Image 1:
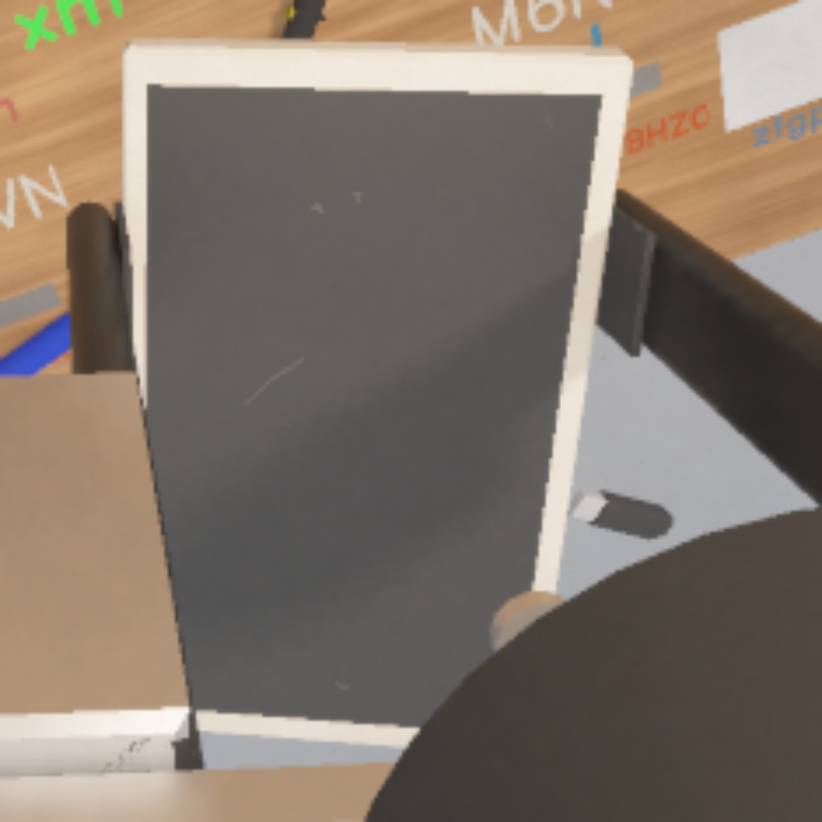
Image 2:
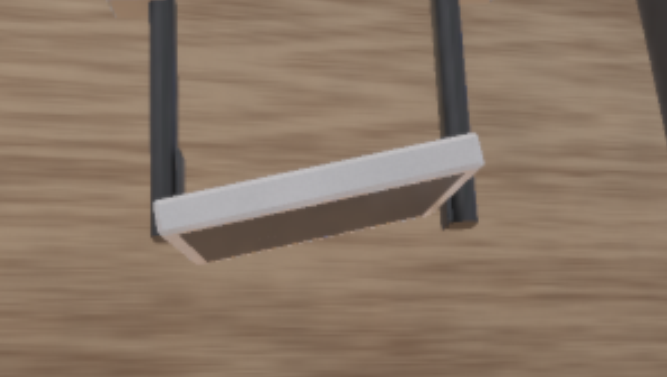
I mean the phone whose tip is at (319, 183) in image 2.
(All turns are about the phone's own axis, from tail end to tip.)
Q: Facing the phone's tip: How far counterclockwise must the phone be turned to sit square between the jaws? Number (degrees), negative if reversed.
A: -9
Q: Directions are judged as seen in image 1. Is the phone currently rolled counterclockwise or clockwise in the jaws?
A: Clockwise
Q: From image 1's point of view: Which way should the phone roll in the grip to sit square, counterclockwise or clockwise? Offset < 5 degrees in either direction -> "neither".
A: Counterclockwise
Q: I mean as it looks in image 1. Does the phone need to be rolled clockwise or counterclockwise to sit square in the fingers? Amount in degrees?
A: Counterclockwise, 9 degrees
